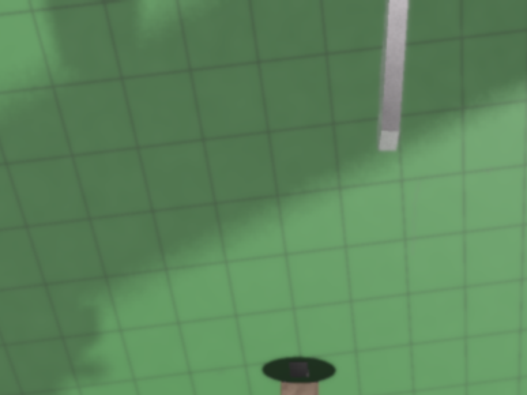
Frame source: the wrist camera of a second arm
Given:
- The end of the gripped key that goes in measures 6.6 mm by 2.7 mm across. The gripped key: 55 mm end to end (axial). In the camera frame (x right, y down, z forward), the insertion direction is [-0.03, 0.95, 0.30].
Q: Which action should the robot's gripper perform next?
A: Turn the gripped key 3.0° anticlockwise, as seen from its back end. Move the gripped key 13.1 mm to the left and 2.3 mm toward the viewer. Then push it straight in.
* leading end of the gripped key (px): (386, 150)
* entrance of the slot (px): (299, 369)
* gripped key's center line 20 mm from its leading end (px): (395, 9)
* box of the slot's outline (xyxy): [289, 362, 309, 377]
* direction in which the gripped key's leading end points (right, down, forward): [-0.04, 0.95, 0.32]
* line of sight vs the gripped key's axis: 86.1°

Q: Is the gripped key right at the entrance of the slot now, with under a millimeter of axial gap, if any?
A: no
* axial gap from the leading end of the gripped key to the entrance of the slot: 36.3 mm
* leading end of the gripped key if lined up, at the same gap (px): (302, 148)
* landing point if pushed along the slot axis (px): (375, 367)
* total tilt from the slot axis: 1.5°
